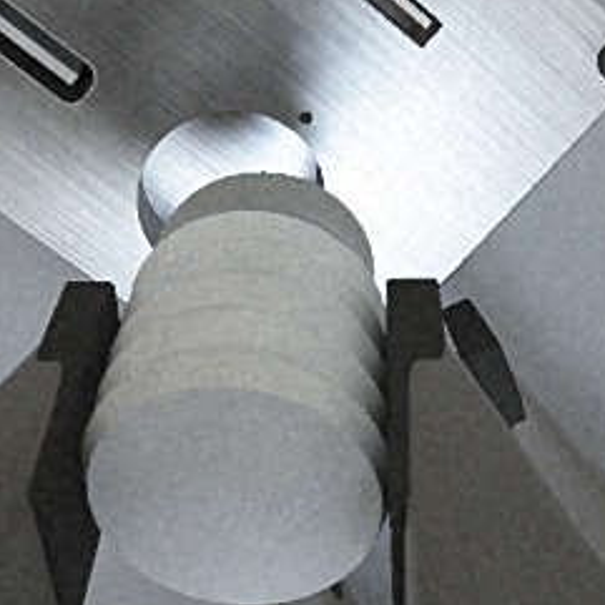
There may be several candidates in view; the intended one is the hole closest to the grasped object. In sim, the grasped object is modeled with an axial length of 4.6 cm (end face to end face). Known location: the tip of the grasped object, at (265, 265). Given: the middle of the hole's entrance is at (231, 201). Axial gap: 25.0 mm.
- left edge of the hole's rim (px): (137, 211)
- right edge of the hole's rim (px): (326, 192)
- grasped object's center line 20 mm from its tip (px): (253, 351)
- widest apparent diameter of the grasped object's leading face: 206 px
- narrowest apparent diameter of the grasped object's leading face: 177 px
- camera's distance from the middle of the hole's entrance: 17.1 cm
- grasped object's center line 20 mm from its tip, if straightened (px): (275, 339)
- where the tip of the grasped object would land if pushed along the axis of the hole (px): (256, 194)
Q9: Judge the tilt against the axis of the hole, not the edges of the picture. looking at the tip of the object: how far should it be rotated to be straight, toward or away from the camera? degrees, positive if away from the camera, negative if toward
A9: +4°
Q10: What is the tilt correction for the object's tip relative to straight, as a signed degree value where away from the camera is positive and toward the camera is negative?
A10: +4°
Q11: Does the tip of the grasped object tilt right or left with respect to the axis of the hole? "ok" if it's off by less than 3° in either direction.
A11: right
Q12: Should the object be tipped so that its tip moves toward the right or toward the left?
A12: Its tip should move toward the left.
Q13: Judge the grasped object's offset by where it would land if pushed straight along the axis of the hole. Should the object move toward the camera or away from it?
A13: away
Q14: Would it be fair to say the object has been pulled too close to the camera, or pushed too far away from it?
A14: pulled
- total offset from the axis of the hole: 4 mm
